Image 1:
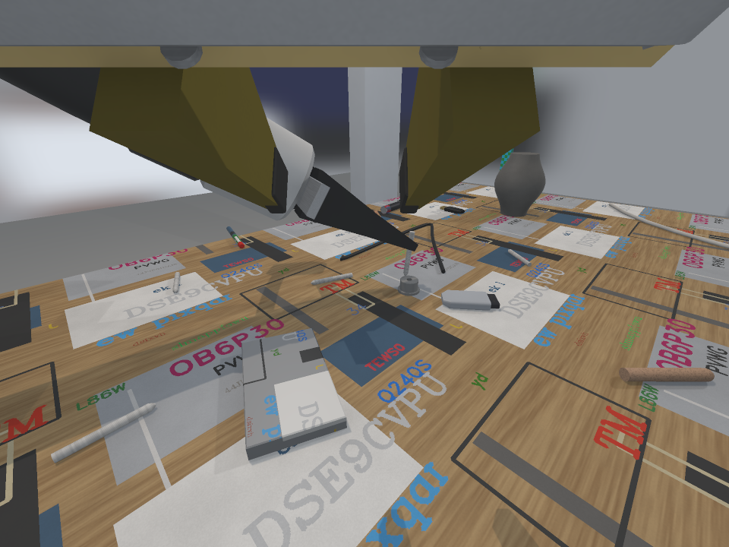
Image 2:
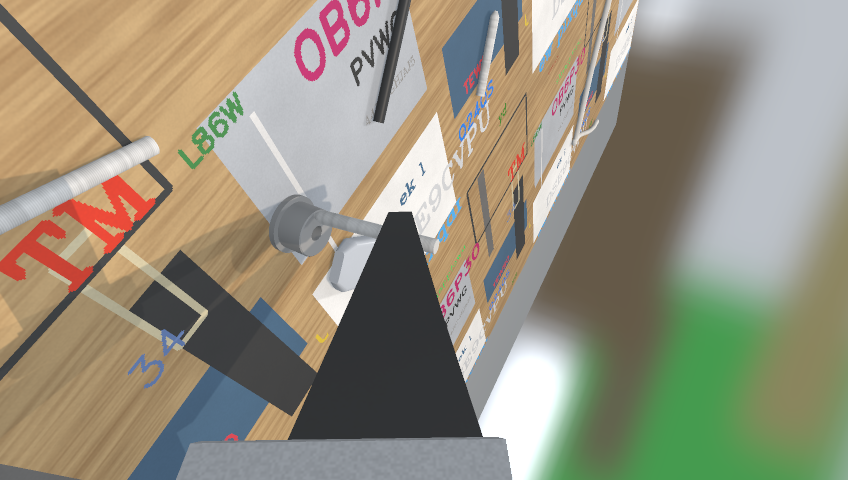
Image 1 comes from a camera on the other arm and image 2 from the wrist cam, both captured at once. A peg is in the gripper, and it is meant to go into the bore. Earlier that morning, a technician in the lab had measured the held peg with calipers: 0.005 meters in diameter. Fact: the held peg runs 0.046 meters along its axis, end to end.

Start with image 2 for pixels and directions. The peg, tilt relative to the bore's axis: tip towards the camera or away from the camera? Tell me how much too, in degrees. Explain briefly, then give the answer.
If it were straight, the peg would be seen about 55° from end-on
It's seen about 59° from end-on
Its tail end leans 59 - 55 = 4° away from the camera, so its tip points towards the camera
Answer: 4 degrees towards
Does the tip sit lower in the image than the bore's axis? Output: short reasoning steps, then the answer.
Tip at [315, 215], bore at [317, 233]
Gap along the axis ≈ 0.3 mm
Pushed straight in, it lands at [314, 215]
Its miss has a component of 16.2 px up in the image
Scale that way ≈ 2.82 px/mm
Offset = 16.2 / 2.82 = 5.7 mm
Answer: no
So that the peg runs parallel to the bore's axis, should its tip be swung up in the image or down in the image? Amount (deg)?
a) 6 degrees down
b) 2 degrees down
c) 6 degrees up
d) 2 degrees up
c
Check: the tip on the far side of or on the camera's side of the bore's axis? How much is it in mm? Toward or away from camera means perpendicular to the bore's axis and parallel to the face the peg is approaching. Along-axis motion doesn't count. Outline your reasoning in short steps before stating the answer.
Image 2: tip at [315, 215], bore at [317, 233]
Image 1: tip at [405, 275], bore at [409, 279]
Let g be the gap along the axis, d the offset away from image 2's camera, and s the offset downward in image 2
s ≈ -5.8 mm
In image 2 it looks -3.1 mm out along the axis: 0.82 g + 0.57 d + 0.01 s = -3.1
In image 1 it looks -4.2 mm across the axis (right is positive): 0.97 d - 0.24 s = -4.2
Solving: g = 0.3 mm, d = -5.8 mm
Answer: 5.8 mm to the camera's side
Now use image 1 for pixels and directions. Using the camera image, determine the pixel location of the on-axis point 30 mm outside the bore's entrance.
[411, 251]
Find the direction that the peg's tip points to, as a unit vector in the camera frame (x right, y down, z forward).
[-0.10, 0.92, 0.37]
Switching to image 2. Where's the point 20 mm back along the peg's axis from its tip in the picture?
[365, 228]
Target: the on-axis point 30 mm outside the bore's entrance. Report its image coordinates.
[386, 261]
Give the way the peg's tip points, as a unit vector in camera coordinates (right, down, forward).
[-0.92, -0.23, 0.32]
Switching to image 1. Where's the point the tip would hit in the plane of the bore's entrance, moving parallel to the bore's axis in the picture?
[405, 276]
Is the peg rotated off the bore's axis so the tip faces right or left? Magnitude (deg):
5 degrees left
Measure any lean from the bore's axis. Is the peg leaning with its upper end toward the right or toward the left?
Its upper end is leaning toward the right.
